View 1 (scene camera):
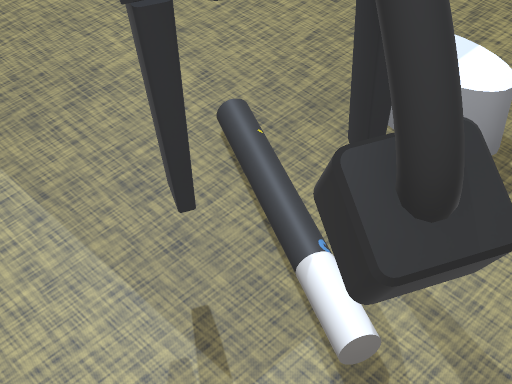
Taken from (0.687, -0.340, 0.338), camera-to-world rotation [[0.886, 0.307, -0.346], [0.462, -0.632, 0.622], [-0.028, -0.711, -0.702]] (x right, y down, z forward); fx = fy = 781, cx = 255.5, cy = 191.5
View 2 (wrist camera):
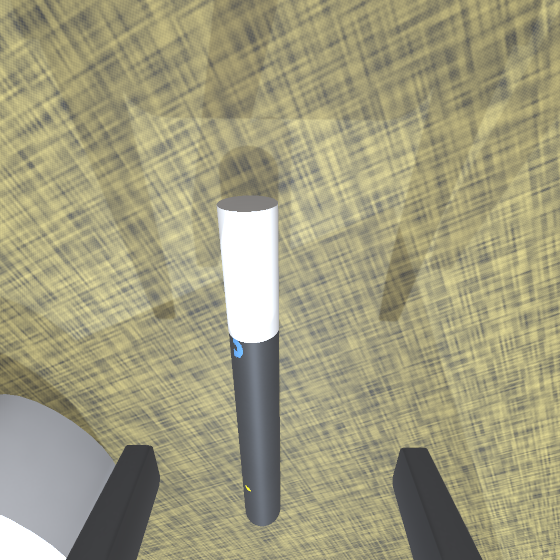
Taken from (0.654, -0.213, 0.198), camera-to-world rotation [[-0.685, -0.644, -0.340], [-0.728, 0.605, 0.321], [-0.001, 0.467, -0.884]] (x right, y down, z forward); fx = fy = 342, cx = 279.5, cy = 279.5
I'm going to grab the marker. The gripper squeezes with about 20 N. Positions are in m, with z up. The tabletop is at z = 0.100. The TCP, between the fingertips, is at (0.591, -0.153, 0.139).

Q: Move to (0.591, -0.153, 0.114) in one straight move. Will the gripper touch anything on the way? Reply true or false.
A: false
